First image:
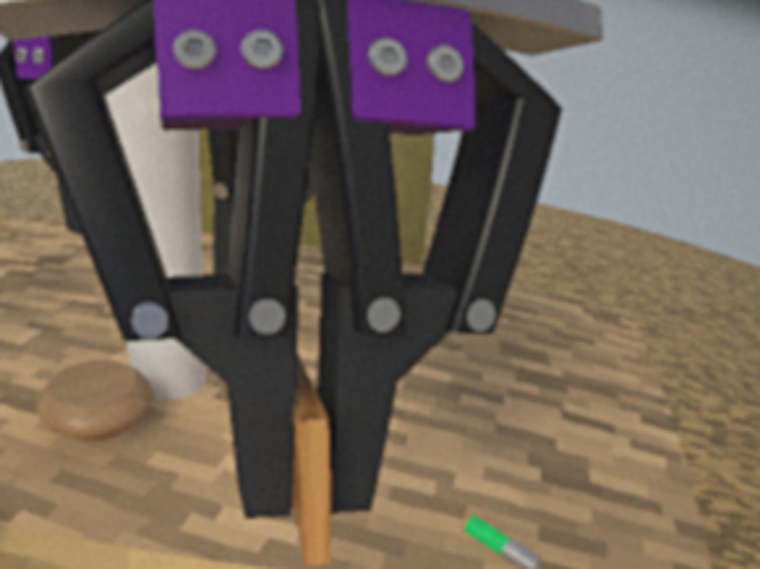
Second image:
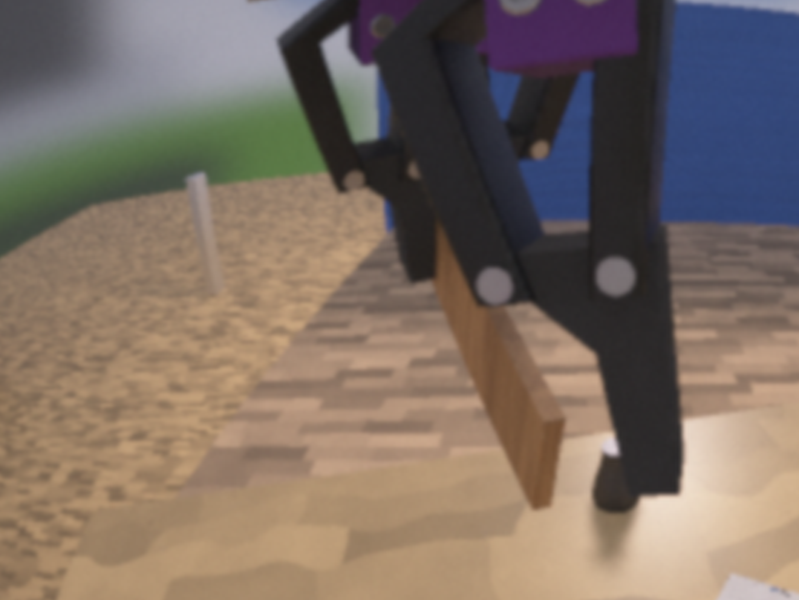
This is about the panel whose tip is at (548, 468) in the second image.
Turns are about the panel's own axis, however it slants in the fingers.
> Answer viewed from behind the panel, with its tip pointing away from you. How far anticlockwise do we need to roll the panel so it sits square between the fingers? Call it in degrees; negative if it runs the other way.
-5.0
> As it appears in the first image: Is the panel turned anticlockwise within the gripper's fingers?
yes
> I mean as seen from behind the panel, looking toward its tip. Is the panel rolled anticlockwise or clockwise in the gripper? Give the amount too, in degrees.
5.0 degrees anticlockwise
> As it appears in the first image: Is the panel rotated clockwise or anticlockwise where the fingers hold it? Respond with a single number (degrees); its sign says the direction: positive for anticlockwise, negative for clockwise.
+5.0
